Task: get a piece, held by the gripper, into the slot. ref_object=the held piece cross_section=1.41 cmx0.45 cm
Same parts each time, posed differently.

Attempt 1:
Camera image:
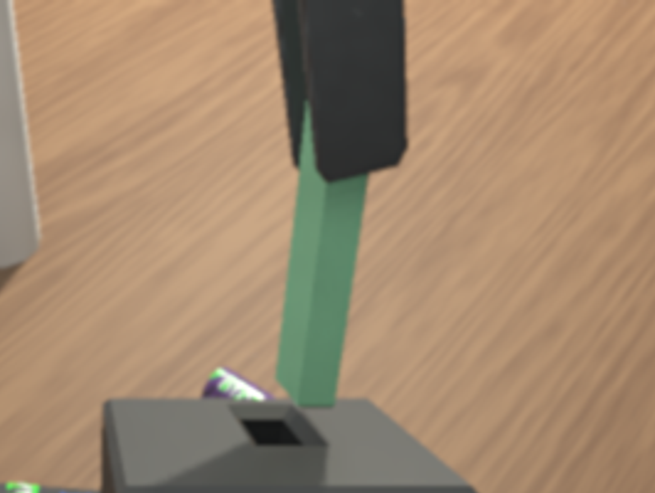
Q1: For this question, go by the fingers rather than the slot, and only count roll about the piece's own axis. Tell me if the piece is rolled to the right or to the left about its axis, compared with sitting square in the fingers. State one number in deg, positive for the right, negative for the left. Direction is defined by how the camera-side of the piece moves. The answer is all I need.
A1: 4
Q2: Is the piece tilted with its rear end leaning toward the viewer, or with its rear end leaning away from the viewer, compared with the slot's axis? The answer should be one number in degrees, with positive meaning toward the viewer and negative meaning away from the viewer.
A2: -1
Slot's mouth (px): (274, 423)

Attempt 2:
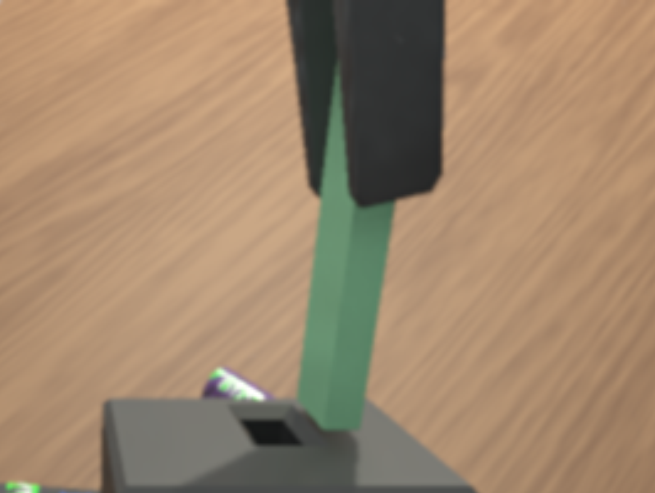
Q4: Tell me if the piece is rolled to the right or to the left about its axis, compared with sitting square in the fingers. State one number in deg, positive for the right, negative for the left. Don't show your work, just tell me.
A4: 0
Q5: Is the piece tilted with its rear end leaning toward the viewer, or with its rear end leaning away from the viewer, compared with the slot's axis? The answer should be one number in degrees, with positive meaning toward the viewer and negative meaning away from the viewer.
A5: 0
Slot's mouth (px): (274, 423)

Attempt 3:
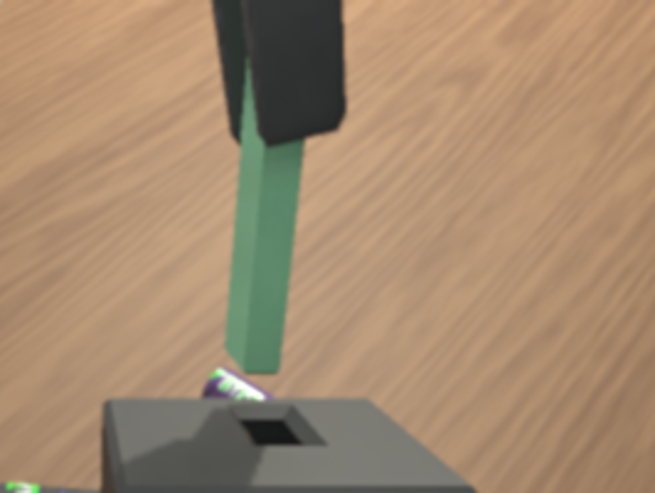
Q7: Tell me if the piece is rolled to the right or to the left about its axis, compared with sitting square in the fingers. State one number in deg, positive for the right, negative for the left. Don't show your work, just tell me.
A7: 0
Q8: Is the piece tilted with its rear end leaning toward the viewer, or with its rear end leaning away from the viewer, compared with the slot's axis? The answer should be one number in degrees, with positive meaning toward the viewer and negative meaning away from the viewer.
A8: 0
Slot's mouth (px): (274, 423)

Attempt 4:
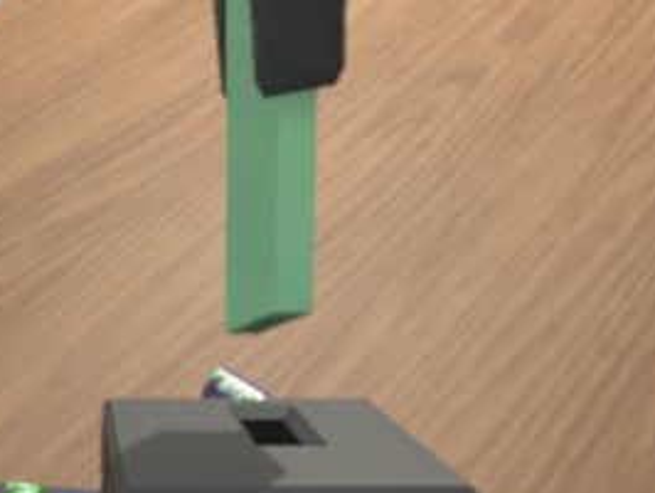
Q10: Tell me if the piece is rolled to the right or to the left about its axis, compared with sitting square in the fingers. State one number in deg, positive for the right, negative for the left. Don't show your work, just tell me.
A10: 13
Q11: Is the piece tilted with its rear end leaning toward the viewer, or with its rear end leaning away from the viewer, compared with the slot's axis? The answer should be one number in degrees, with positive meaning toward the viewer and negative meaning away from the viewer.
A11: -19
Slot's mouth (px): (274, 423)

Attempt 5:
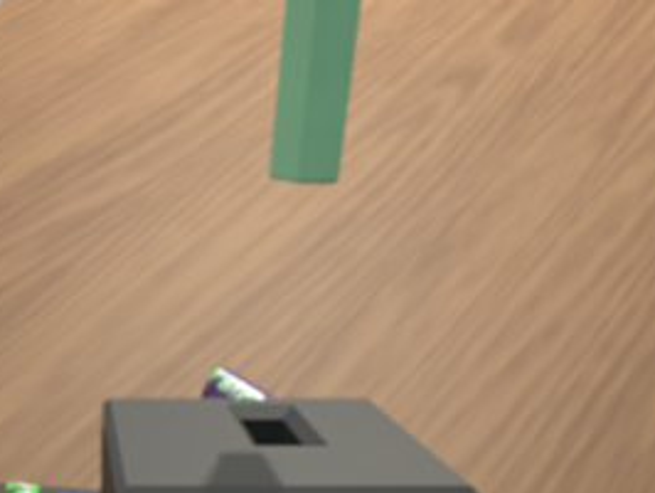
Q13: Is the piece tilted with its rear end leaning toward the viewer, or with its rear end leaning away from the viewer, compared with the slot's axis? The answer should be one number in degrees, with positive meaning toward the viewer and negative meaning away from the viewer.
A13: 0
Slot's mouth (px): (274, 423)

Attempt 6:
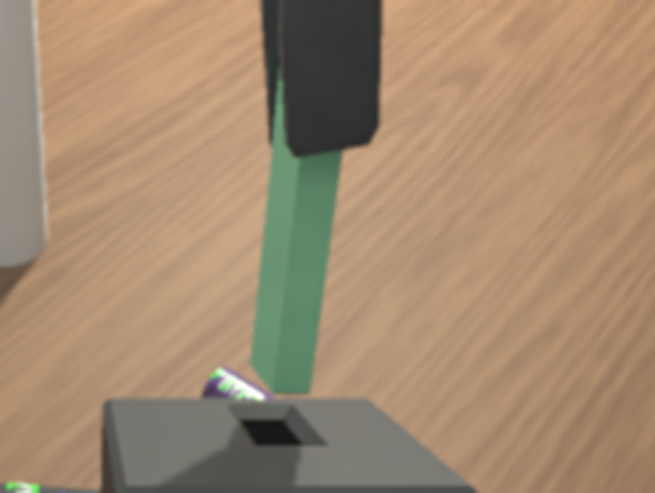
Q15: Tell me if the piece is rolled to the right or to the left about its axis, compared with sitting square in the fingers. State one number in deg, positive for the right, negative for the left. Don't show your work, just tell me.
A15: 7
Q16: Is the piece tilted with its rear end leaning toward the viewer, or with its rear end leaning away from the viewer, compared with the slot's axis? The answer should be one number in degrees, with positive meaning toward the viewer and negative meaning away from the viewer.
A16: 0
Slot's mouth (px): (274, 423)

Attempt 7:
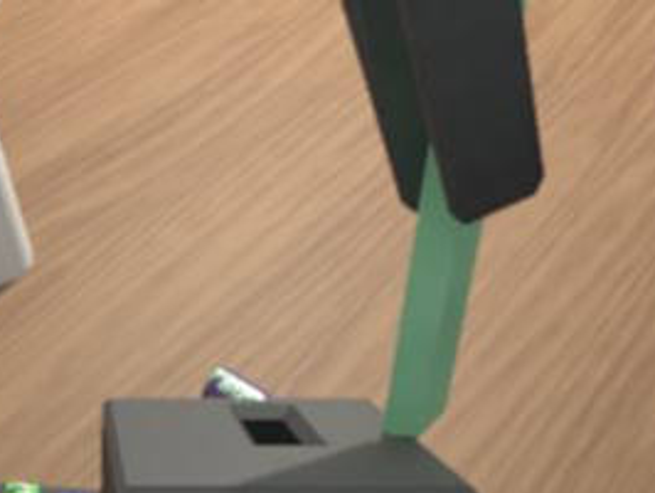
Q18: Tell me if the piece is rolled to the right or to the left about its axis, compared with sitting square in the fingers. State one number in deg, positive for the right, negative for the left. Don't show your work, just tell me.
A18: -31
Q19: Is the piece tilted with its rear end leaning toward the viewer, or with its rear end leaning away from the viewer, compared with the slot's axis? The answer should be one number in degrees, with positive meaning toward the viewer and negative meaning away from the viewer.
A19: 0
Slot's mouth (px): (274, 423)
